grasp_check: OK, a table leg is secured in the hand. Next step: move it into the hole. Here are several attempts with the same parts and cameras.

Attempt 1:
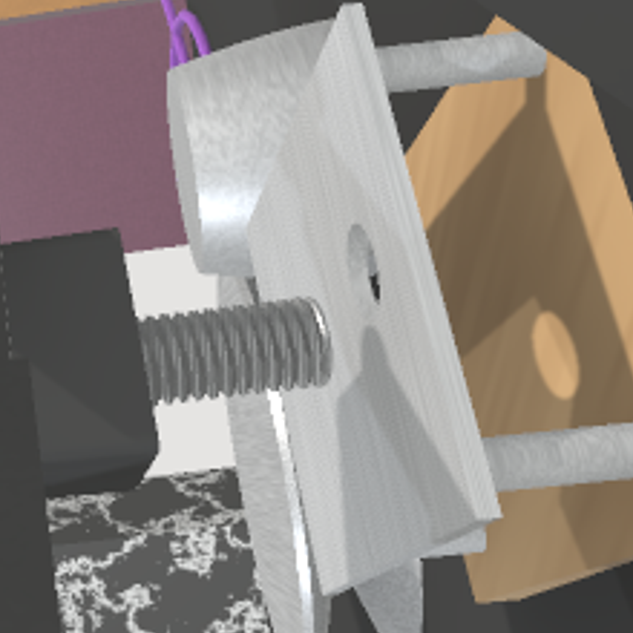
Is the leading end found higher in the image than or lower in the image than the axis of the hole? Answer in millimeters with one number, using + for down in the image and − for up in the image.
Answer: 7
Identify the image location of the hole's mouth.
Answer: (362, 271)
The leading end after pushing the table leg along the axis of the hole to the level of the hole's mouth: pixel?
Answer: (374, 334)

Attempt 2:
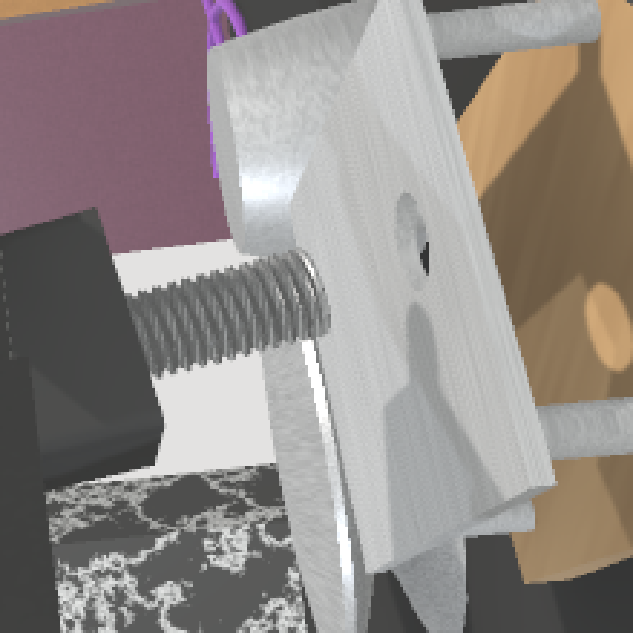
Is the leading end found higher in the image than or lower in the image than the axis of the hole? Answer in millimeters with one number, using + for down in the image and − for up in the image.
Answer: 4
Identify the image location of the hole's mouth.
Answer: (411, 241)
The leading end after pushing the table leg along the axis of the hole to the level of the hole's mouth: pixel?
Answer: (419, 280)

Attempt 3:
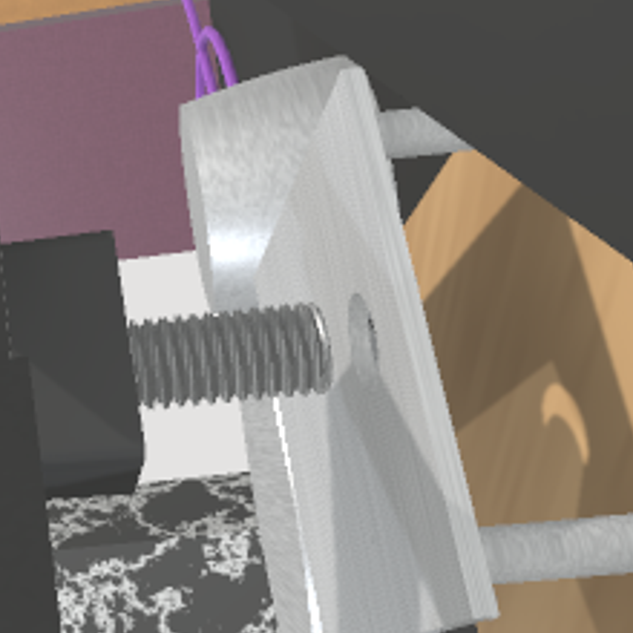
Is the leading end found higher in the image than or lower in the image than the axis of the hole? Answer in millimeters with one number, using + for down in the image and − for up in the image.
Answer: 0
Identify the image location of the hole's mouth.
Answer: (362, 343)
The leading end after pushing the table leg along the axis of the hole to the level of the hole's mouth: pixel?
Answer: (362, 343)

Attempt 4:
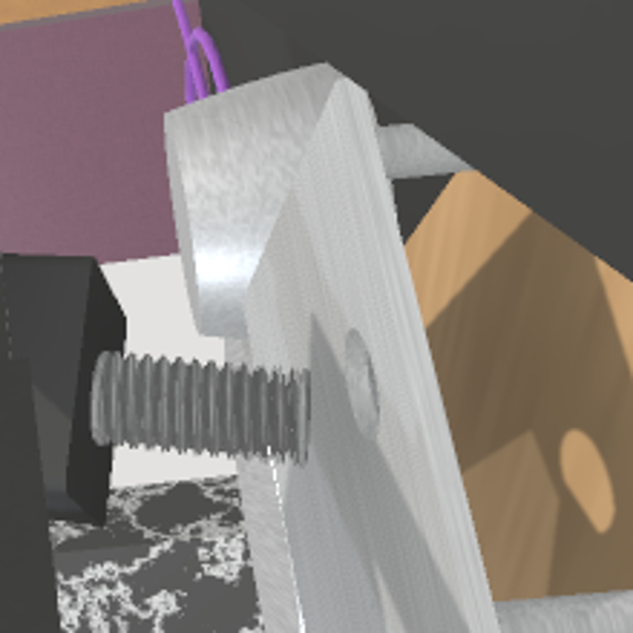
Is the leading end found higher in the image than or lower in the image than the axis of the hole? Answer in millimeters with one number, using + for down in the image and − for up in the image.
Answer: 3
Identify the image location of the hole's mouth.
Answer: (361, 385)
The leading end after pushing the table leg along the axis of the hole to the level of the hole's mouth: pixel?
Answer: (351, 413)

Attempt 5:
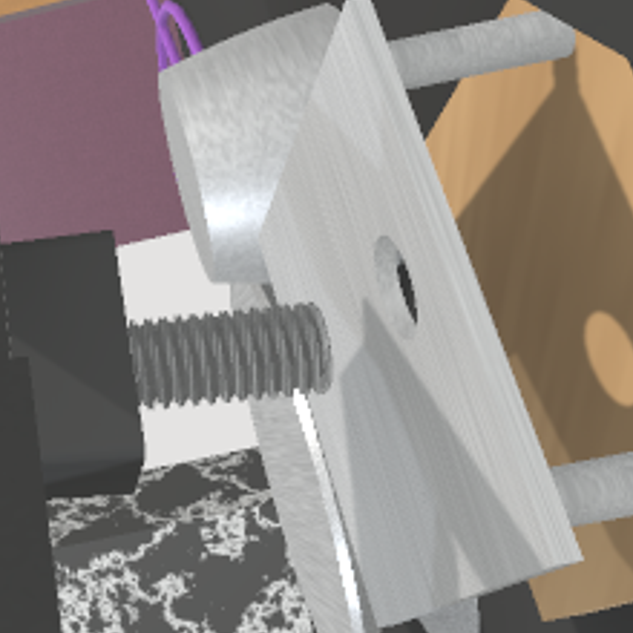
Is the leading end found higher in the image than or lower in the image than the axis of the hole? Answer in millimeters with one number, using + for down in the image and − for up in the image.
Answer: 4
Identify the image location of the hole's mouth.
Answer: (395, 287)
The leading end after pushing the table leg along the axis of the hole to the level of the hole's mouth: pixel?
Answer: (380, 335)

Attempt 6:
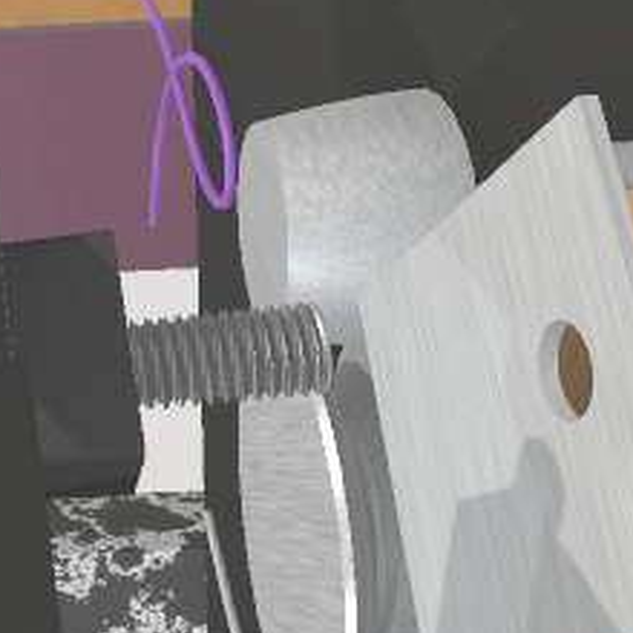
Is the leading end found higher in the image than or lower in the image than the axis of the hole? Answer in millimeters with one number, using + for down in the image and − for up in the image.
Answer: -3
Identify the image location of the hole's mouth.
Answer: (564, 370)
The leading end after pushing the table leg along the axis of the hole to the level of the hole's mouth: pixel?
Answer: (558, 341)
